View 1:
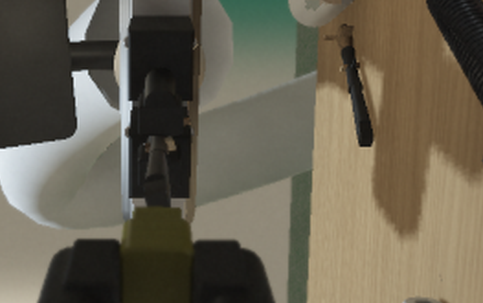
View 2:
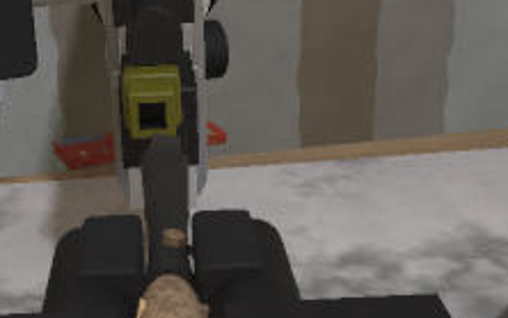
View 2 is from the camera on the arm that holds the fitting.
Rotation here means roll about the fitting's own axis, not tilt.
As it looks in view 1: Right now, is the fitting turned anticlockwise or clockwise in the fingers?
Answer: anticlockwise
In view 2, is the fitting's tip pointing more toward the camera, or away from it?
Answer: away
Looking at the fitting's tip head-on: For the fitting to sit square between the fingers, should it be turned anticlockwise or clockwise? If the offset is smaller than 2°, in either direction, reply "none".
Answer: clockwise
